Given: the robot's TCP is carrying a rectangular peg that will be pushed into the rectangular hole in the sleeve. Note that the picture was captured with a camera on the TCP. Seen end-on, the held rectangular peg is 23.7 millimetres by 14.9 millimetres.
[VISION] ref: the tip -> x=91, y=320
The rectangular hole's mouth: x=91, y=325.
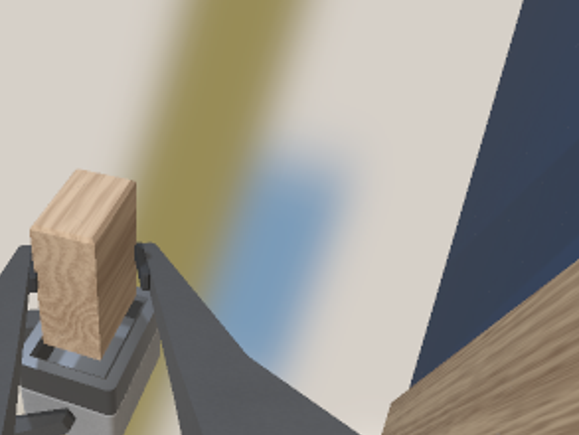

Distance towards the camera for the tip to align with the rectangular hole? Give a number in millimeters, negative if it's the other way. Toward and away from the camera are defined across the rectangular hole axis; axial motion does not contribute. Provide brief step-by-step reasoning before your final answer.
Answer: Tip at x=91, y=320, rectangular hole at x=91, y=325
Gap along the axis ≈ 2.7 mm
Pushed straight in, it lands at x=92, y=327
Its miss has a component of 2.1 px closer to the camera
Scale that way ≈ 2.91 px/mm
Offset = 2.1 / 2.91 = 0.7 mm
=> -0.7
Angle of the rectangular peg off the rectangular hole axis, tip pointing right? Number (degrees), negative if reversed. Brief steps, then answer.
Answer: Tip at x=91, y=320
30 mm back along its center line: x=85, y=226
If it were straight, that would be at x=85, y=226
The difference has a component of 0.3 px right
At about 4.5 px/mm, that's 0.3 / 4.5 = 0.1 mm
Its rear end leans asin(0.1 / 30) = 0° that way
=> 0
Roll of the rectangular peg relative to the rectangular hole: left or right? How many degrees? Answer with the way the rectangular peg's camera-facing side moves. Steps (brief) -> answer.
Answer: Across its tip, its midline runs from x=67, y=313 to x=116, y=327
Matched to the rectangular hole, that would run from x=67, y=313 to x=116, y=327
So it's rolled about 0°
=> 0°
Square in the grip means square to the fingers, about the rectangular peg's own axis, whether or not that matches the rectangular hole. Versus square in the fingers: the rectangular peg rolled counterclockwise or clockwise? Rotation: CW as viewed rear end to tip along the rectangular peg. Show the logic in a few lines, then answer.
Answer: Across its tip, its midline runs from x=67, y=313 to x=116, y=327
Square in the fingers, that would run from x=65, y=321 to x=118, y=318
So it's rolled about 25° clockwise
=> clockwise
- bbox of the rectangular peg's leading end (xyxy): [48, 285, 132, 359]
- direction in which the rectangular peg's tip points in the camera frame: [0.04, 0.77, 0.63]
